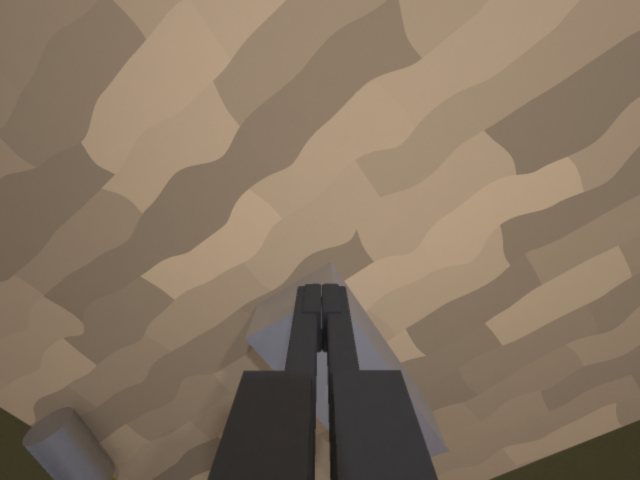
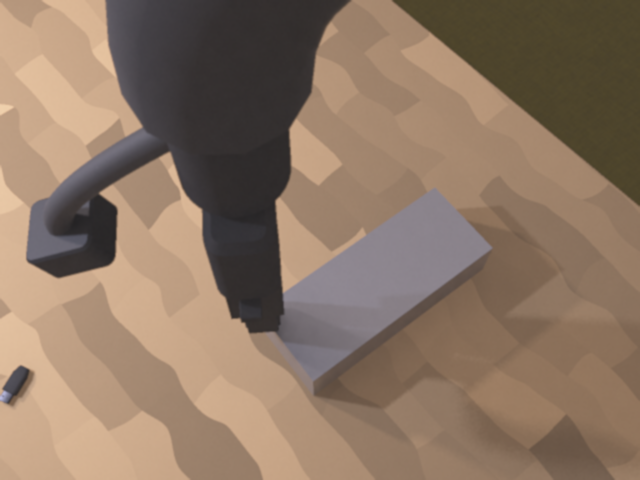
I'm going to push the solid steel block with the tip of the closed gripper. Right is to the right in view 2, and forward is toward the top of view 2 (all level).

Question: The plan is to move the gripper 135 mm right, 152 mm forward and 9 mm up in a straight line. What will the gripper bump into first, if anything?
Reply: Nothing
